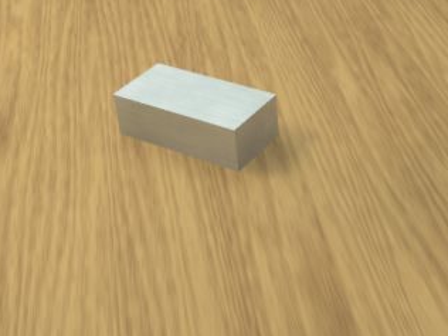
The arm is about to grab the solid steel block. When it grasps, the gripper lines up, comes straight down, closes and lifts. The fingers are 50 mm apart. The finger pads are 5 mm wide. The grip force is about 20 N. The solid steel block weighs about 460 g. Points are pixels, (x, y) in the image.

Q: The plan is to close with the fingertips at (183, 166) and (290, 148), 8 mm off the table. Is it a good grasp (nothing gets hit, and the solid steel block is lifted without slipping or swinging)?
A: No.
